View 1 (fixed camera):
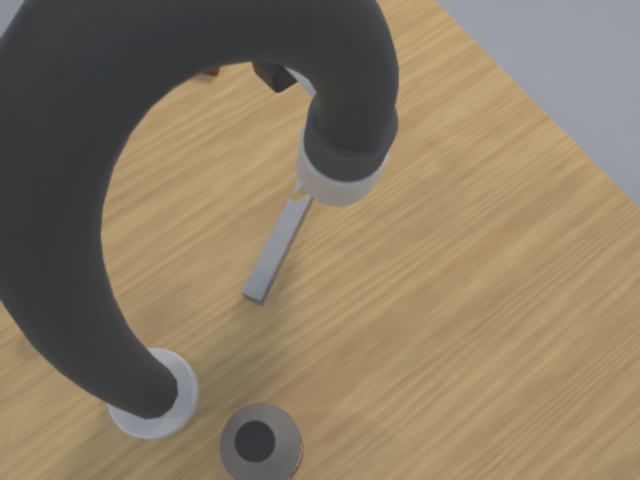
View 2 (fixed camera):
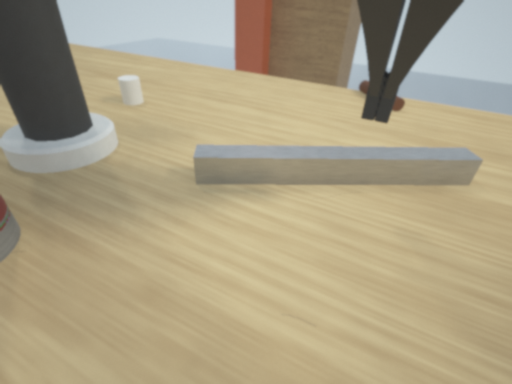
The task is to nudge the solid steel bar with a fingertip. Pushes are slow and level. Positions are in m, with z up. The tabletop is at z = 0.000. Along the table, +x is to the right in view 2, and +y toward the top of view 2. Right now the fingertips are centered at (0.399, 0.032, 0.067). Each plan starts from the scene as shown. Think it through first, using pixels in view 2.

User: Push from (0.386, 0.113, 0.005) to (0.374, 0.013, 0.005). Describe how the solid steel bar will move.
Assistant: Center of mass: (335, 165)
Path: (316, 148) to (323, 213)
Looking along the push, its line passes 0.013 m right of the center of mass.
Pushing on the right turns it counterclockwise.
Answer: It slides, and turns counterclockwise by about 30° (seen from above).

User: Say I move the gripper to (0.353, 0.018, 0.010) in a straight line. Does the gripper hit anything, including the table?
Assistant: Path of the gripper's tip: (375, 117) to (293, 201)
Height above the table: 0.067 m to 0.010 m
Nothing is in the way.
Answer: No.

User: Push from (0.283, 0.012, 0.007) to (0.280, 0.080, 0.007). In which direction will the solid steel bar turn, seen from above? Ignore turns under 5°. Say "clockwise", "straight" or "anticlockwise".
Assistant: Center of mass: (335, 165)
Path: (193, 207) to (203, 159)
Looking along the push, its line passes 0.112 m left of the center of mass.
Pushing on the left turns it clockwise.
Answer: clockwise

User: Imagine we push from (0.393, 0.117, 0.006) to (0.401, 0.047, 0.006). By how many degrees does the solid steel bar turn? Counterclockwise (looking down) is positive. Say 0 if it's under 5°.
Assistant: Center of mass: (335, 165)
Path: (322, 145) to (349, 185)
Looking along the push, its line passes 0.005 m left of the center of mass.
Pushing on the left turns it clockwise.
Answer: -20

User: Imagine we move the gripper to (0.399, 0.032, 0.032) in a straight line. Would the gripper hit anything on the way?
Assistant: Path of the gripper's tip: (375, 117) to (361, 166)
Height above the table: 0.067 m to 0.032 m
Nothing is in the way.
Answer: No
